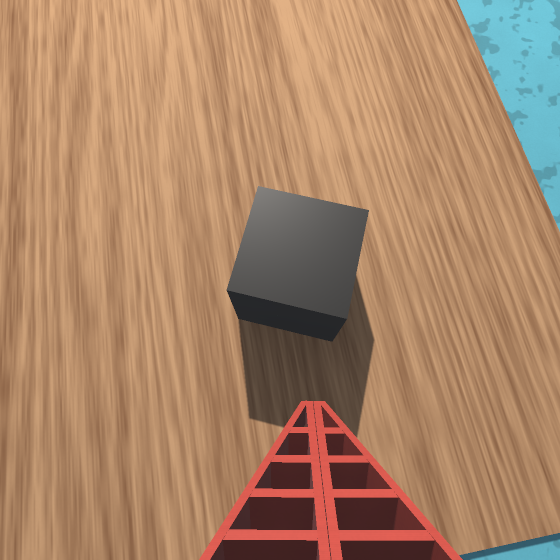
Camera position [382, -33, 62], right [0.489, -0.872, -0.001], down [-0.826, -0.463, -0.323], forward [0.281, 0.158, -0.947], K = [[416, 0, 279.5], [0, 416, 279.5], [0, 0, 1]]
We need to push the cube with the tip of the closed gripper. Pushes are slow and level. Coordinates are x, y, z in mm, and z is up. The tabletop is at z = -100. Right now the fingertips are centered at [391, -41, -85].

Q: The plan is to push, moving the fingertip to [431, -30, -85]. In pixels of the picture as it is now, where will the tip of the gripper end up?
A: [337, 297]

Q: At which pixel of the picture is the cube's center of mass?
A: [297, 269]

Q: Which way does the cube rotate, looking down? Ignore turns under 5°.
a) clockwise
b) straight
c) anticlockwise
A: c

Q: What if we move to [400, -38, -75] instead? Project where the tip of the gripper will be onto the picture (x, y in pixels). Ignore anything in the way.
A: [321, 380]

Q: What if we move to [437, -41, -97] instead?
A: [364, 304]
